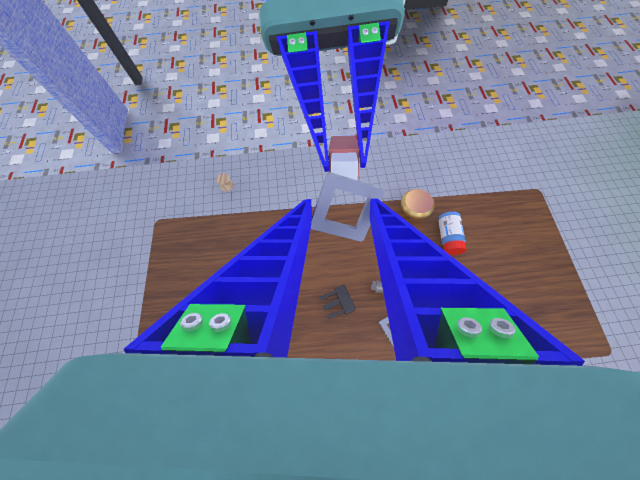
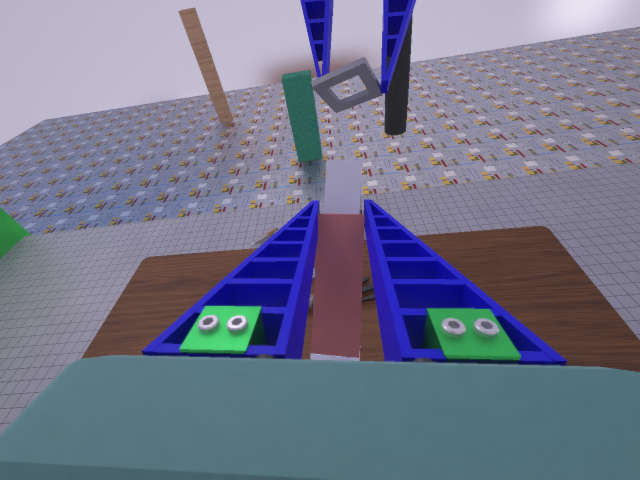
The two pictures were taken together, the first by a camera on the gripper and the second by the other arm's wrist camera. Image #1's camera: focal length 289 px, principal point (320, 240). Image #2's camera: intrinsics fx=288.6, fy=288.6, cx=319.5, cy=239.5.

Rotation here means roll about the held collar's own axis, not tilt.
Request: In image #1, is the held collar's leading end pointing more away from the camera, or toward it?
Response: Away
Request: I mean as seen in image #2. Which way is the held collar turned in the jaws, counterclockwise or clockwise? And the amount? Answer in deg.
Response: Counterclockwise, 20 degrees
